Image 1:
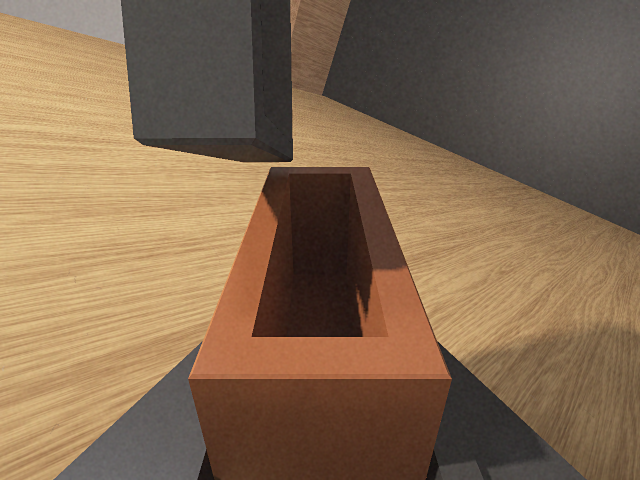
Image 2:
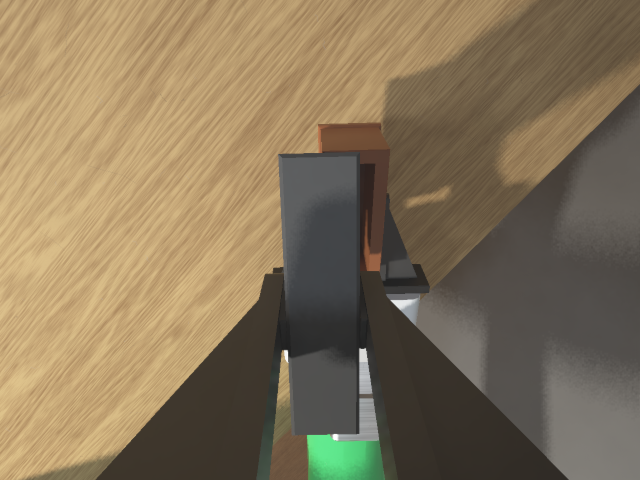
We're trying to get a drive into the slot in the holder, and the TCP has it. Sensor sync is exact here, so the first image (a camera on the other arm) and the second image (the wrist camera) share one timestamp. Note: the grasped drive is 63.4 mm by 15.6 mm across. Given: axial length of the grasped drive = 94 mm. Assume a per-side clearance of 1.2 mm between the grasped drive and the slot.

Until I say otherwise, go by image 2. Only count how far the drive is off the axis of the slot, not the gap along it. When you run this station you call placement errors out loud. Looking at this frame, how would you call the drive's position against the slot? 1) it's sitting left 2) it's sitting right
1
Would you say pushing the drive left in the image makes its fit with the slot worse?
Yes
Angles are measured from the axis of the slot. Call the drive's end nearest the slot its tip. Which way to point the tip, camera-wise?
Toward the camera.
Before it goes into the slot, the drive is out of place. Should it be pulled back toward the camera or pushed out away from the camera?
Pushed out
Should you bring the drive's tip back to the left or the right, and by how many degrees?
The right, 2°
